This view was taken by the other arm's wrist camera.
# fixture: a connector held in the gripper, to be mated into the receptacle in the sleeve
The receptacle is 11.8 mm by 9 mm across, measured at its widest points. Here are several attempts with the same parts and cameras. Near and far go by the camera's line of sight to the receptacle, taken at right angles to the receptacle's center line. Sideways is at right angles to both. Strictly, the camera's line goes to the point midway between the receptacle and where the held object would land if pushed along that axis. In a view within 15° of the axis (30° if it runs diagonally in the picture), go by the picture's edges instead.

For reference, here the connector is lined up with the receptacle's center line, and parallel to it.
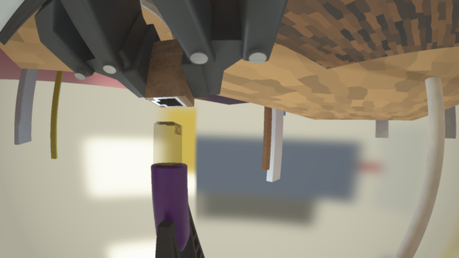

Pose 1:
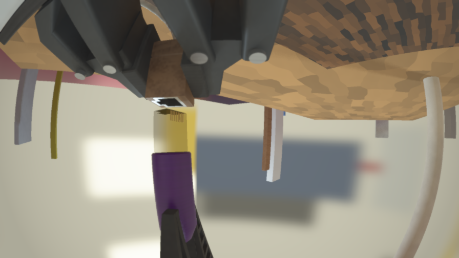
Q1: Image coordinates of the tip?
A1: (170, 112)

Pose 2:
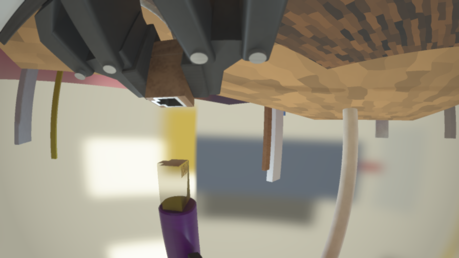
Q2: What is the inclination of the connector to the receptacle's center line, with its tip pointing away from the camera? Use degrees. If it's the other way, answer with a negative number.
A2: -6
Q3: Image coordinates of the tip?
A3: (174, 162)

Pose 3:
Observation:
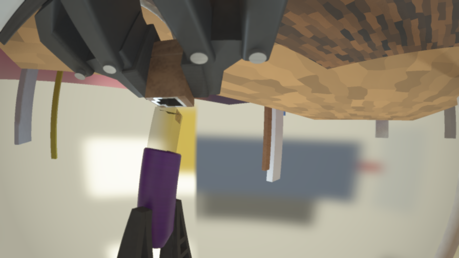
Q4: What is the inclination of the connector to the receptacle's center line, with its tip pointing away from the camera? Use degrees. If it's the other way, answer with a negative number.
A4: 3
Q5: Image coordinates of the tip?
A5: (171, 110)
